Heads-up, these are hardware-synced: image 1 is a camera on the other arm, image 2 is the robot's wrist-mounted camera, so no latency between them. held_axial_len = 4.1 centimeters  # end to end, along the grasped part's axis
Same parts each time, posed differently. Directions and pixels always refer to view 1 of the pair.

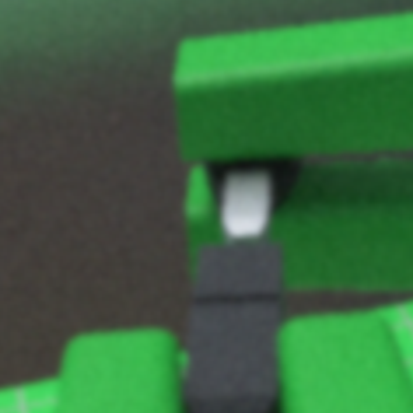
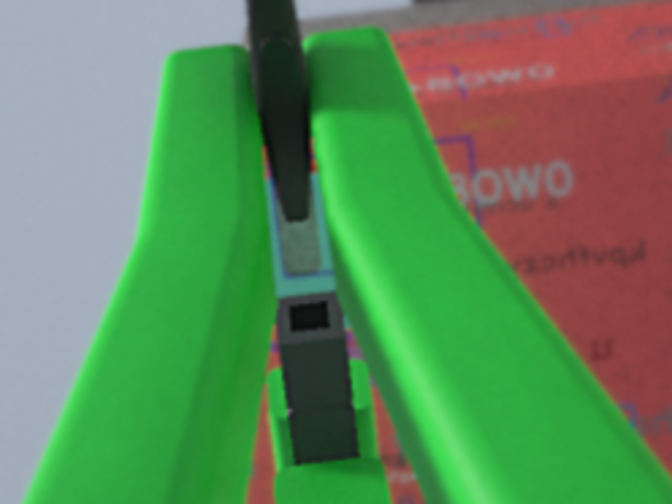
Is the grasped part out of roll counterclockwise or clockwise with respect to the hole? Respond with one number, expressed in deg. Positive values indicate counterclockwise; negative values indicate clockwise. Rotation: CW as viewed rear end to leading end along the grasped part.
0.0

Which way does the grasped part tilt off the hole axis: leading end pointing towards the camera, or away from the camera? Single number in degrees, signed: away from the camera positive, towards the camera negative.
0.0

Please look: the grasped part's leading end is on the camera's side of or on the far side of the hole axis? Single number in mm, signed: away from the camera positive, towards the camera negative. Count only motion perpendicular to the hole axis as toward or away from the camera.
0

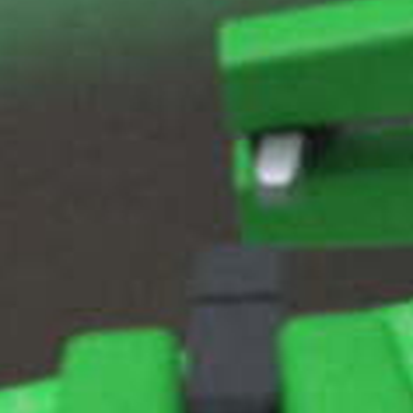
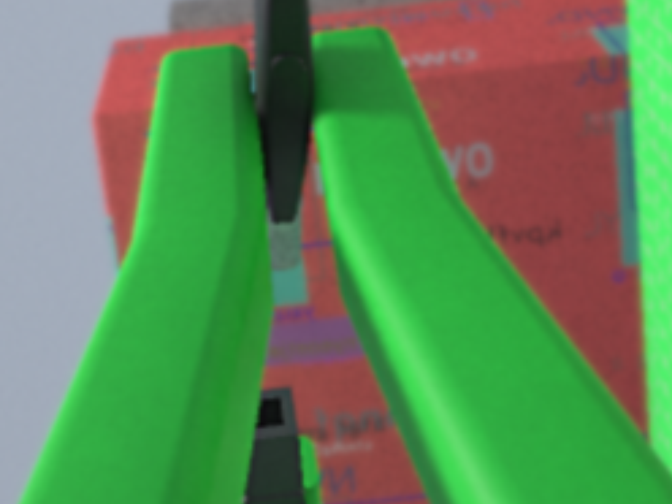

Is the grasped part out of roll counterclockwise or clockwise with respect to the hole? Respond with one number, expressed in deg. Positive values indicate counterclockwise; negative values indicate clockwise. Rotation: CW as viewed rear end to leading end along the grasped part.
-1.5

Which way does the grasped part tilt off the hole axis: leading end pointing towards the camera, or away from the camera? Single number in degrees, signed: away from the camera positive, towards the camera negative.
-3.4

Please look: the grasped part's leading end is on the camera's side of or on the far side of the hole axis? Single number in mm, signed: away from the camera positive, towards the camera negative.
3

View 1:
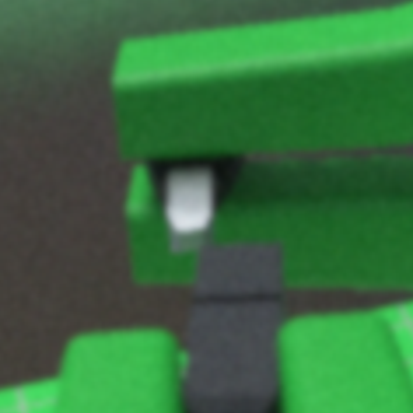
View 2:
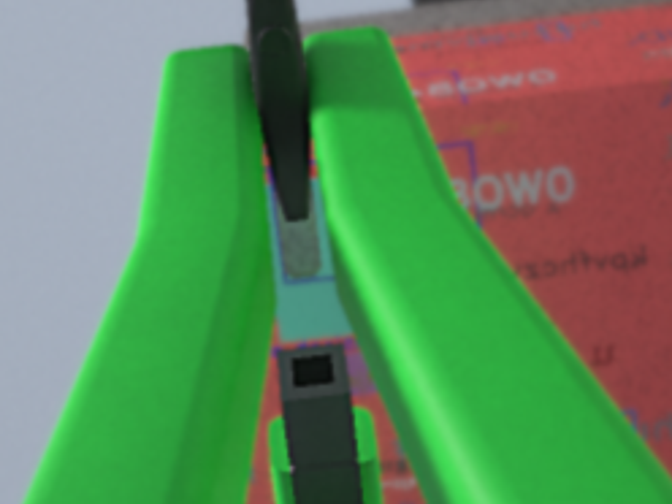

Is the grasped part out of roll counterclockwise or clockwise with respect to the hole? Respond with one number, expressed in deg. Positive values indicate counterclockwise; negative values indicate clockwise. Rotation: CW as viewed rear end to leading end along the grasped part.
0.0

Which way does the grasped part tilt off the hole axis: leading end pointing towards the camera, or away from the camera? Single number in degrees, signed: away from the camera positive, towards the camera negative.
-0.6

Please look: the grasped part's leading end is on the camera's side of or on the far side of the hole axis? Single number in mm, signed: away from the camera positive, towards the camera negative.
1
